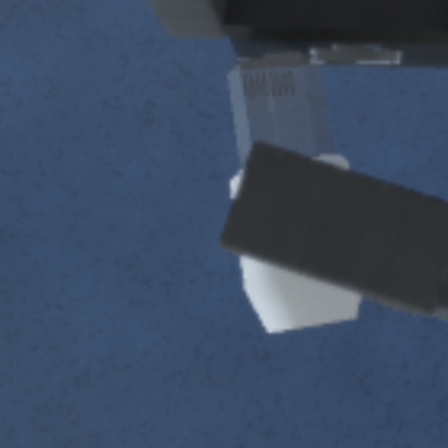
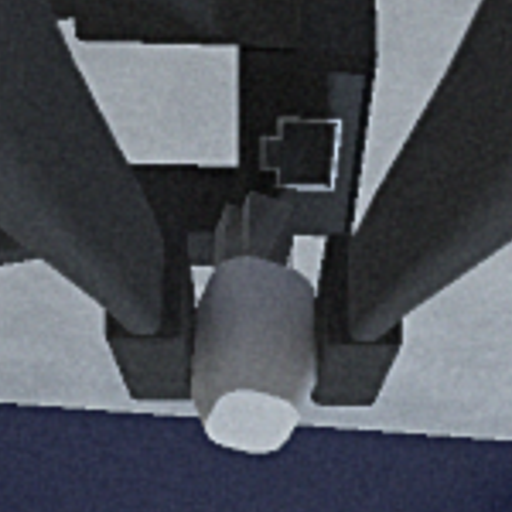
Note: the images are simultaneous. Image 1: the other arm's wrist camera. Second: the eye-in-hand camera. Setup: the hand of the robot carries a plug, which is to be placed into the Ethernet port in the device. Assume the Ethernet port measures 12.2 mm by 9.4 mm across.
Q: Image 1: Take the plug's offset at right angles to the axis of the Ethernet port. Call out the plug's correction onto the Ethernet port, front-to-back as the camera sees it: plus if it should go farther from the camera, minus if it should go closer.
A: +6.2 mm
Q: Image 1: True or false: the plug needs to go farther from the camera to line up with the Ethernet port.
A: True
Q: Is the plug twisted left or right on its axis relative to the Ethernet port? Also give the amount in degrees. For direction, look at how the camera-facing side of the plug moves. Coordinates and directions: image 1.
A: right, 19.9°
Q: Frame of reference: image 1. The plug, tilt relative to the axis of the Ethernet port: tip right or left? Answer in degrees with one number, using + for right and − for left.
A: -10.4
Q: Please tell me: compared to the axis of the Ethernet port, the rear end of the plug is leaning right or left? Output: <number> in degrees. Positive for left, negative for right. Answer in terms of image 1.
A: -10.4
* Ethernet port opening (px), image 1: (356,56)
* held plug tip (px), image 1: (272,62)
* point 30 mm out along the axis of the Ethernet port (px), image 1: (351,261)
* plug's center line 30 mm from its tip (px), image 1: (304,275)
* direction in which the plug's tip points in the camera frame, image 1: [-0.16, -0.97, 0.19]
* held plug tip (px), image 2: (257,227)
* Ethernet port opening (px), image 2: (307,155)
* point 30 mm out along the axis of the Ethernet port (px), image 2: (307,340)
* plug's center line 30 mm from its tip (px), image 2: (252,382)
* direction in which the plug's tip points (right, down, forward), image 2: [0.01, -0.81, 0.59]
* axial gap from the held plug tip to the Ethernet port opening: 2.8 mm
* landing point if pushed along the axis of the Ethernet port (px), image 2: (257,211)
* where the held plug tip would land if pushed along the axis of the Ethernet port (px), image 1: (273,43)
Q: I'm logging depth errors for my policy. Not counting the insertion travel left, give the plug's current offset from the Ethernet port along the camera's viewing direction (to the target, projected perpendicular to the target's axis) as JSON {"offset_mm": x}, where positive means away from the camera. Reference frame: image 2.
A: {"offset_mm": 11.6}
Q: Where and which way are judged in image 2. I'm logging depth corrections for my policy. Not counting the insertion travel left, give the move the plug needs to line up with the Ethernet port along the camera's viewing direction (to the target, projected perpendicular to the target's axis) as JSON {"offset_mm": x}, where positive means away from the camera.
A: {"offset_mm": -11.6}
